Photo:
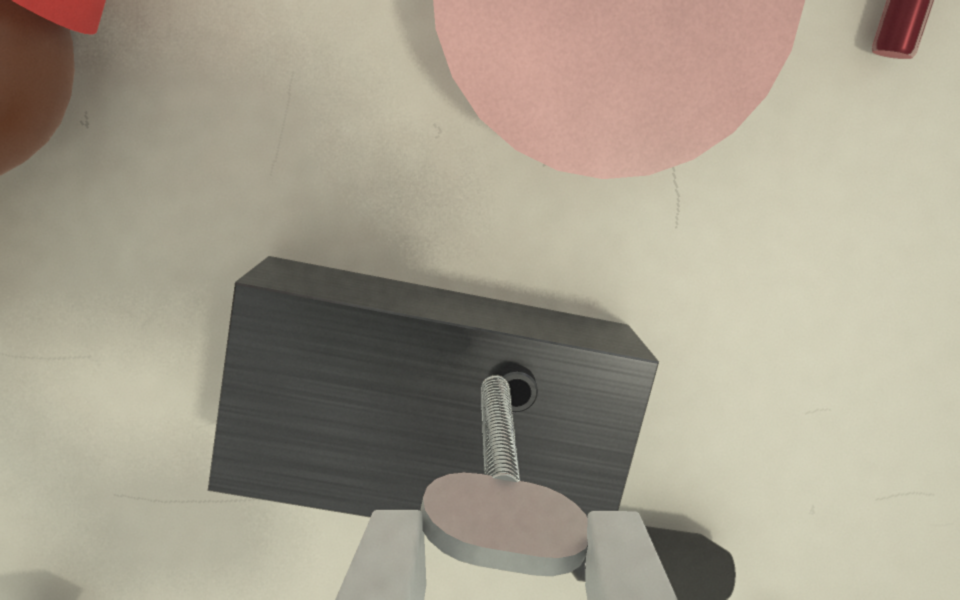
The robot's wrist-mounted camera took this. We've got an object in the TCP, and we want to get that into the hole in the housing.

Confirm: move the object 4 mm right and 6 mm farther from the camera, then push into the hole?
No. Swing the object's rear end 2° right and 6° closer to the camera, pivoting on its tip. Then make that move, and guide it straight in.
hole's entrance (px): (516, 392)
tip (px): (495, 387)
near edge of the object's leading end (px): (492, 375)
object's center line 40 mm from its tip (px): (506, 531)
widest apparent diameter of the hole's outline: 30 px
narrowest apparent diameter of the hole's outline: 28 px
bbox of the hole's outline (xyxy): [501, 378, 531, 406]
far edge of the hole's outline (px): (519, 406)
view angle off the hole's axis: 22°
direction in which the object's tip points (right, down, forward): [-0.02, -0.34, 0.94]
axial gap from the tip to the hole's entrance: 12 mm
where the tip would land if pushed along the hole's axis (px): (491, 365)
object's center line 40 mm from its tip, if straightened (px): (512, 502)
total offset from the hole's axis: 7 mm
